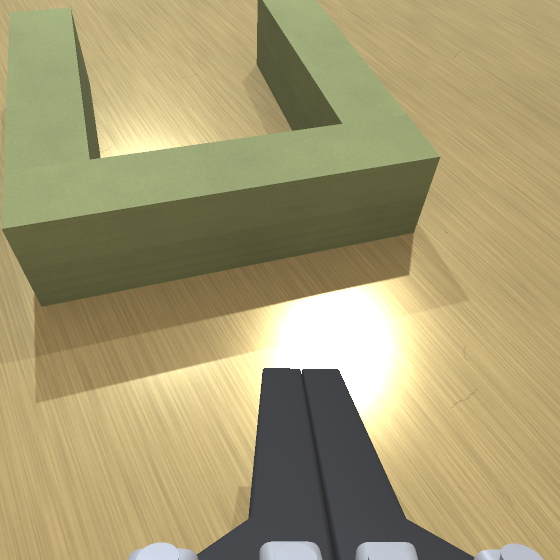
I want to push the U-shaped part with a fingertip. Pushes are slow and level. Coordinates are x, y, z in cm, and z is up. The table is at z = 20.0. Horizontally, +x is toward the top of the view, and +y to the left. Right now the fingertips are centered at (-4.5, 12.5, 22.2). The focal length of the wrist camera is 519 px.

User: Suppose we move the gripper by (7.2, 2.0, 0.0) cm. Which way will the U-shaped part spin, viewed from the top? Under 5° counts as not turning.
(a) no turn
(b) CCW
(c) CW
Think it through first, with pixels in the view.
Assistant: The push goes from (300, 391) to (229, 181).
In the view, it goes mostly up.
The center of mass is at (207, 135). Projected to the push's height, it's at (206, 121).
The push's line passes through the center of mass.
Pushing up, through the center of mass, slides it with almost no turn.
Answer: a
